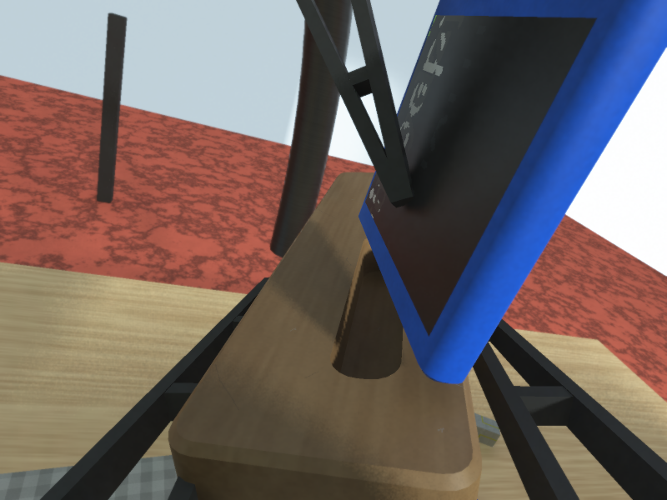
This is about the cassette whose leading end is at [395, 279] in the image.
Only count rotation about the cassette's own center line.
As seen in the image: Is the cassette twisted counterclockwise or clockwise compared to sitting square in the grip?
Counterclockwise

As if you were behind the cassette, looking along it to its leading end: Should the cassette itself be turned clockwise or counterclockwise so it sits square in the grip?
Clockwise
